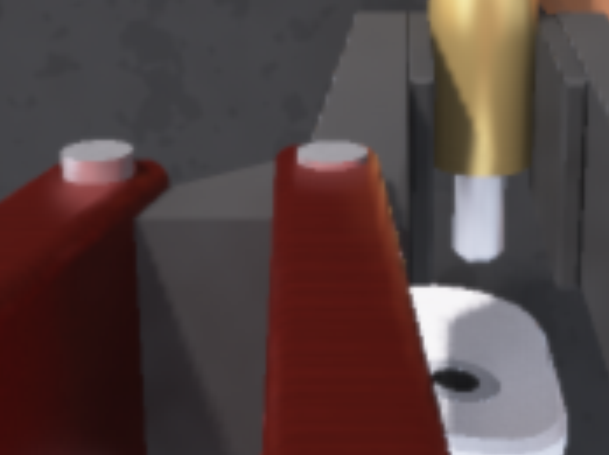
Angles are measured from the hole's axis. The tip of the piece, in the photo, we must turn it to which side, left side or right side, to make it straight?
left
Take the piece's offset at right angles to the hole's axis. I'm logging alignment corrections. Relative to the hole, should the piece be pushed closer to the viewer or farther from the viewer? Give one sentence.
It should be pushed farther from the viewer.
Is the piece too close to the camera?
Yes.
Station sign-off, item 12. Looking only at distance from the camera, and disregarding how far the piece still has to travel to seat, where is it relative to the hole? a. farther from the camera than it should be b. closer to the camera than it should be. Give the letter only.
b
